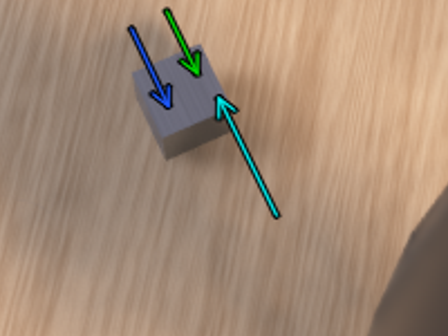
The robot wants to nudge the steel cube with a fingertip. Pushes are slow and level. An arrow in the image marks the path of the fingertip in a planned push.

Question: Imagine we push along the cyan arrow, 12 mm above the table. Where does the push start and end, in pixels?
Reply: From [276, 215] to [218, 98]

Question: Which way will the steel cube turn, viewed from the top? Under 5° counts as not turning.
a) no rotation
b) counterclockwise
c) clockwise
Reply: b
